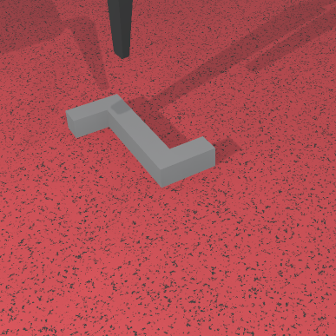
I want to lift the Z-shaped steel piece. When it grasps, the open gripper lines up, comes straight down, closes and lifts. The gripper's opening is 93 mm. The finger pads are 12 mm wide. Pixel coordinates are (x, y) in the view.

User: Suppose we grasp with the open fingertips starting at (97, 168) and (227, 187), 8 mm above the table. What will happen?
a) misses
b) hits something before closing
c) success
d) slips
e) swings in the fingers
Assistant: d
